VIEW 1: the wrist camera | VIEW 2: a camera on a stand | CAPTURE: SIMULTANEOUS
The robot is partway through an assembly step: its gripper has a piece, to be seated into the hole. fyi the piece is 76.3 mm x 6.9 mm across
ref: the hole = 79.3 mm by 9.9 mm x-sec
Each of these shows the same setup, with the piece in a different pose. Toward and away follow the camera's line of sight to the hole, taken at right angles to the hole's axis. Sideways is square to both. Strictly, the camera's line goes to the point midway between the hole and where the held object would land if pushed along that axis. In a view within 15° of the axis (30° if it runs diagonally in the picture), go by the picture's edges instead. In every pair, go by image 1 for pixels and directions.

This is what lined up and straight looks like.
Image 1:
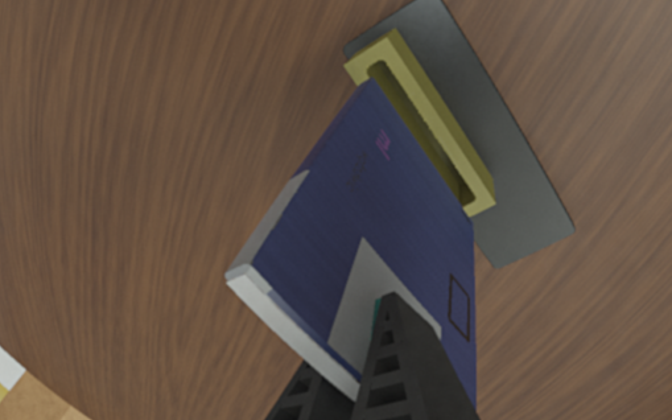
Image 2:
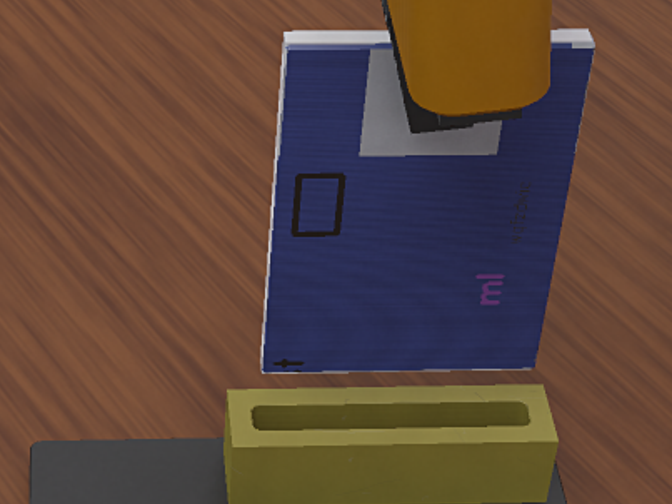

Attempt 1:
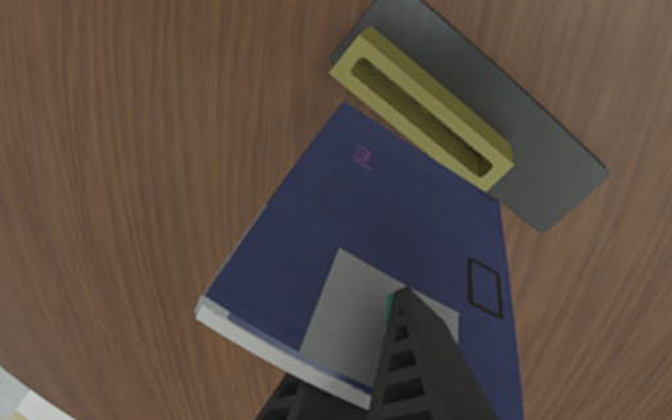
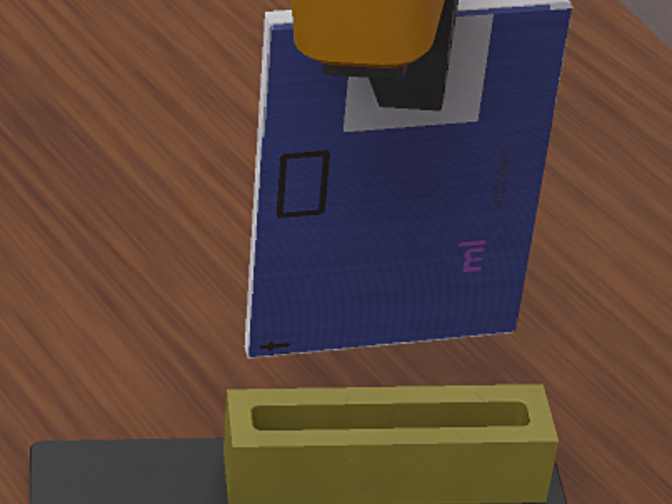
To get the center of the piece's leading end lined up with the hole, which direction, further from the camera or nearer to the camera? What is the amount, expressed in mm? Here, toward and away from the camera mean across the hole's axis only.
nearer, 6 mm

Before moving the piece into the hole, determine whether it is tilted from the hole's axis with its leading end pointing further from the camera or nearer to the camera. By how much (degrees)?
0°

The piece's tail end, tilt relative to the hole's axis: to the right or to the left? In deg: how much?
0°

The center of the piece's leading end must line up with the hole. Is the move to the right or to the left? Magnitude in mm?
left, 2 mm

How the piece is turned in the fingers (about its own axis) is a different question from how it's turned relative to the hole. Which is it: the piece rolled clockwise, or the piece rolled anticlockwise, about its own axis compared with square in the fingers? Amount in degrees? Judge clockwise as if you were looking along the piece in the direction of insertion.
anticlockwise, 24°
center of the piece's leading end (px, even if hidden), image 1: (420, 157)
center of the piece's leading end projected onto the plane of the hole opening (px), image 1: (425, 133)

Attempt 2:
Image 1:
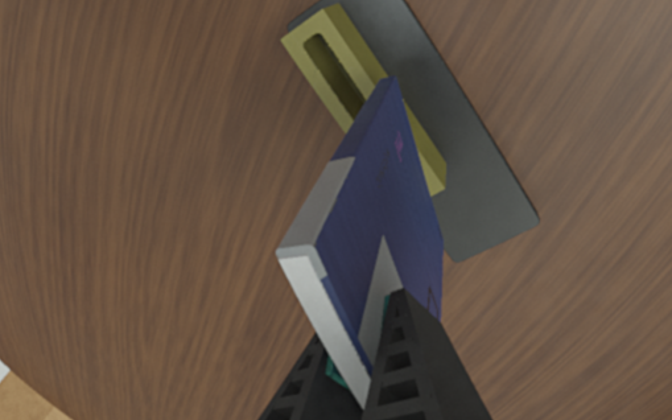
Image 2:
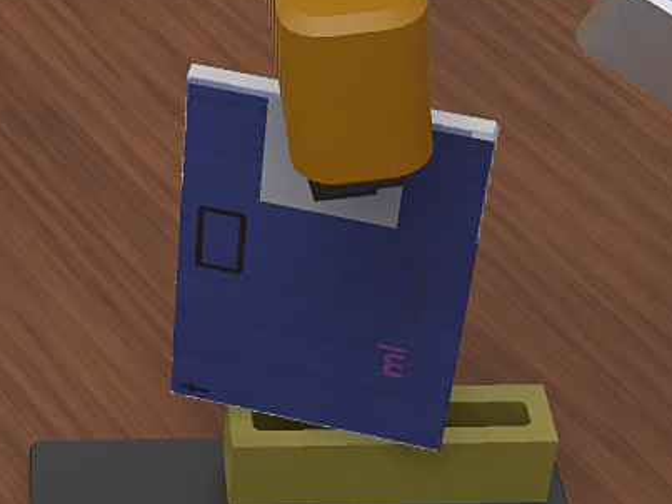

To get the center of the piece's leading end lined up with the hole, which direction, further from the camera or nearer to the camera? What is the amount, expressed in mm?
nearer, 9 mm

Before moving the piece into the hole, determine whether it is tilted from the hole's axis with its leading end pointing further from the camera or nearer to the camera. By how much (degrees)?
further, 2°

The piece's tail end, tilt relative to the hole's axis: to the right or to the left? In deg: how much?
0°

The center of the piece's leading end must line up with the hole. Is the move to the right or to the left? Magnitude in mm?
left, 26 mm

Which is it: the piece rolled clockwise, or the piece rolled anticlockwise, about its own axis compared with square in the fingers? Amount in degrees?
clockwise, 18°
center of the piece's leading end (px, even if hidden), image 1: (413, 165)
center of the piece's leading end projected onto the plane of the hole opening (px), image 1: (415, 155)
